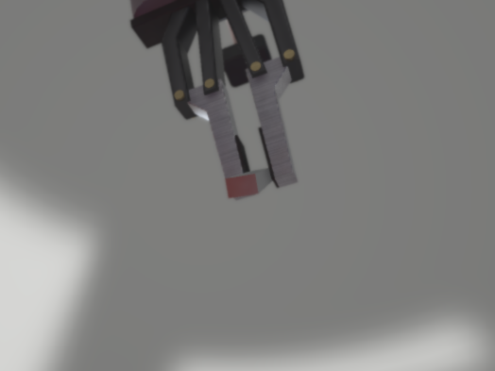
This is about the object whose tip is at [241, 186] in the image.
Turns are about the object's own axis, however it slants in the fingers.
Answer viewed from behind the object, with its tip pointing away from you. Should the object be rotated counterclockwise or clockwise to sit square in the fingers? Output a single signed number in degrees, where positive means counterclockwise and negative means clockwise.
-8
